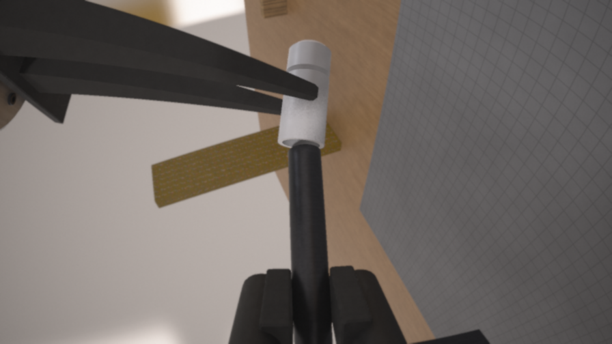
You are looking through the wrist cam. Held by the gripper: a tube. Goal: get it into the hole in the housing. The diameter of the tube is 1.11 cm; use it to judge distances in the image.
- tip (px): (304, 152)
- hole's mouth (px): (301, 144)
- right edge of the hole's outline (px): (319, 146)
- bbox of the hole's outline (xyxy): [282, 139, 319, 148]
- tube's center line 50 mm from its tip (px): (311, 305)
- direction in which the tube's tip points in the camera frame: [-0.04, -0.91, 0.42]
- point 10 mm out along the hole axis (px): (298, 173)
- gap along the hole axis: 2 mm
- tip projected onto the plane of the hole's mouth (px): (305, 145)
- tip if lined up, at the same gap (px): (300, 151)

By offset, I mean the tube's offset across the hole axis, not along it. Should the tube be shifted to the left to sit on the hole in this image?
Yes

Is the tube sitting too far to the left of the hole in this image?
No

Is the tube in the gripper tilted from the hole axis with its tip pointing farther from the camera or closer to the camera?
farther

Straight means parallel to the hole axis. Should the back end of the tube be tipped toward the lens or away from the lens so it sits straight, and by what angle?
Away from the lens, 17°

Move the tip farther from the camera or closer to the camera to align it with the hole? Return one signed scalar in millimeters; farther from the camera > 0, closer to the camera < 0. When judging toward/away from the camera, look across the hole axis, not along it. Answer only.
-1

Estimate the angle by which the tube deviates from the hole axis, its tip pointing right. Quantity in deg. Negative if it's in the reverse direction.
-7

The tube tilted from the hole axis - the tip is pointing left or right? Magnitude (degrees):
left, 7°
